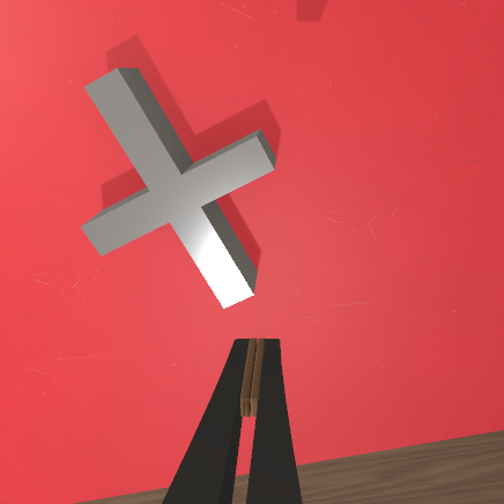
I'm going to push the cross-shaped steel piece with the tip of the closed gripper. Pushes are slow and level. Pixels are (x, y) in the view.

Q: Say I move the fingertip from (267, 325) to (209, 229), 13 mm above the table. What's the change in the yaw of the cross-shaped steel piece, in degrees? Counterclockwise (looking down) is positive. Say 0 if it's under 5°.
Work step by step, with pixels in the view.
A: In the view, it goes mostly up.
The center of mass is at (182, 191).
The push's line passes through the center of mass.
Pushing up, through the center of mass, slides it with almost no turn.
Answer: 0
